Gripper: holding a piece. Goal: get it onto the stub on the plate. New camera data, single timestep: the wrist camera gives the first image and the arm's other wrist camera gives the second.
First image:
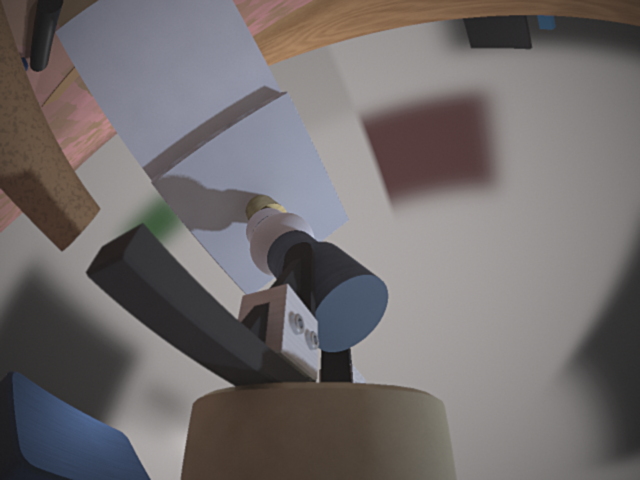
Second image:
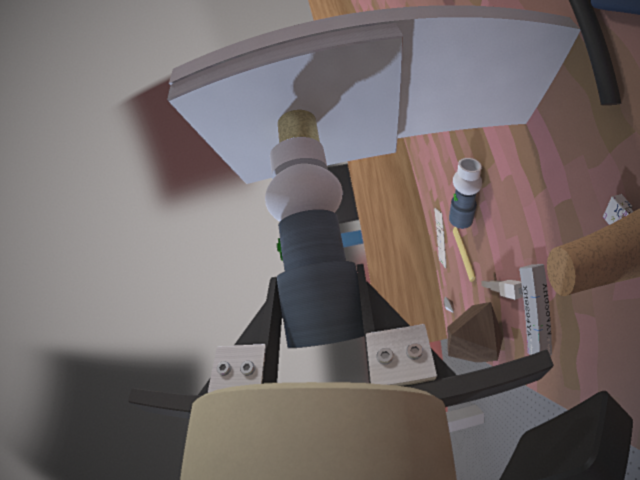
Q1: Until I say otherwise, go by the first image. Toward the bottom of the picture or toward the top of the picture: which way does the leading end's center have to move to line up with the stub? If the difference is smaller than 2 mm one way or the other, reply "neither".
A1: up
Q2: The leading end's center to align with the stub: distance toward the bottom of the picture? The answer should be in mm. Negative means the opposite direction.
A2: -3.0
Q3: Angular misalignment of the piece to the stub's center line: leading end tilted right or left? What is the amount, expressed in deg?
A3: 1 degree right
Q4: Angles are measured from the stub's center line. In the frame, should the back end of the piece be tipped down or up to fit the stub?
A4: down
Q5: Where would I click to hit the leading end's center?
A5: (267, 229)
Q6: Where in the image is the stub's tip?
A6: (271, 220)
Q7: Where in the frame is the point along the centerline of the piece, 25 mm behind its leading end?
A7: (285, 248)
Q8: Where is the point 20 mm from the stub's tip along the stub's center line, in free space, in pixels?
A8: (287, 235)
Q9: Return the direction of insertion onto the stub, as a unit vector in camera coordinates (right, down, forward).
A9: [-0.49, -0.40, 0.78]
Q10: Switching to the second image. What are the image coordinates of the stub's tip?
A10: (300, 152)
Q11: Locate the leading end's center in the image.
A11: (296, 153)
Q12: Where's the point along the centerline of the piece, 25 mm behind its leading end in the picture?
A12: (305, 205)
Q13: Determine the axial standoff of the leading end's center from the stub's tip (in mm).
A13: 3.0
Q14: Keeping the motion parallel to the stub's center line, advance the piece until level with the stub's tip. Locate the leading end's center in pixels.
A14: (296, 147)
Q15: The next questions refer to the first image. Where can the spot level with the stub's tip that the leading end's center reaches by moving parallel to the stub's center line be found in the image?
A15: (265, 227)
